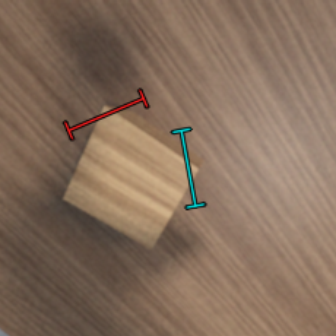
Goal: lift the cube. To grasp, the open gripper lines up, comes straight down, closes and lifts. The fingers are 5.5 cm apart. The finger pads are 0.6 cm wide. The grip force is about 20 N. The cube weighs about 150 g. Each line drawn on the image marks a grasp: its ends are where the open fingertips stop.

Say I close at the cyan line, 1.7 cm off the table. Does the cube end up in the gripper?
No.
